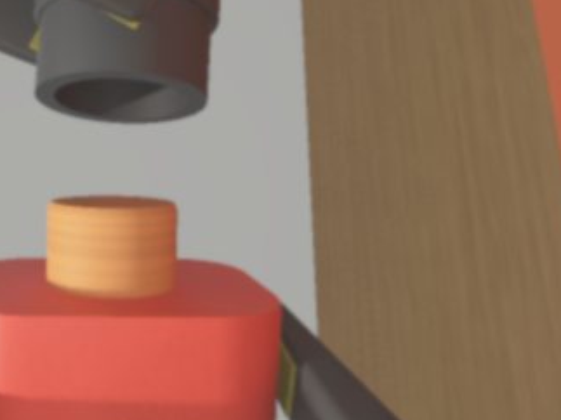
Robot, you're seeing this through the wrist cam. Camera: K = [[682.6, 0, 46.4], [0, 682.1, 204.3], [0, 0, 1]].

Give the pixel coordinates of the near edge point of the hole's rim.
(121, 78)
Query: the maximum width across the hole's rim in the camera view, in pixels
133 px
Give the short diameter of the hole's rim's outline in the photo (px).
40 px
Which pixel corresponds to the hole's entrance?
(119, 100)
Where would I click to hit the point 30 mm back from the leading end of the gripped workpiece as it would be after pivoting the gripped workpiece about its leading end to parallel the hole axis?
(100, 371)
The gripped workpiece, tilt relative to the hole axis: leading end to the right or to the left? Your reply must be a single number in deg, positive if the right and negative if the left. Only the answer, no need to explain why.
-3
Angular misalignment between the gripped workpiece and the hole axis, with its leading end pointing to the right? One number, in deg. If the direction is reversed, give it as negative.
-3
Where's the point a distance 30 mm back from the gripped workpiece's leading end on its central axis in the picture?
(110, 362)
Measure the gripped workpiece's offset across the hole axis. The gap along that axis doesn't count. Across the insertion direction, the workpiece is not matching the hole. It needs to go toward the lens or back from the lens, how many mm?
Back from the lens, 11 mm.
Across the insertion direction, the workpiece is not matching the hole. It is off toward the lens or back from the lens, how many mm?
Toward the lens, 11 mm.
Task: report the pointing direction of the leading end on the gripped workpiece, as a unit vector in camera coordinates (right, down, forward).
[0.00, -0.99, -0.12]
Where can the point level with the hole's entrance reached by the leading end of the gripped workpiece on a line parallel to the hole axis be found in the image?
(120, 82)
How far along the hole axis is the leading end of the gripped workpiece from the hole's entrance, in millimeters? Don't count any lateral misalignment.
22 mm
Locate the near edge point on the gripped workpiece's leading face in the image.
(112, 209)
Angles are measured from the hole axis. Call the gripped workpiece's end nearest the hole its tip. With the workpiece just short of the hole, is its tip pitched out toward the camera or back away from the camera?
Out toward the camera
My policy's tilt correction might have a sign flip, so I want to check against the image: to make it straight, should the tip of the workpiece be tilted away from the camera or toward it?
The tip should be tilted away from the camera.
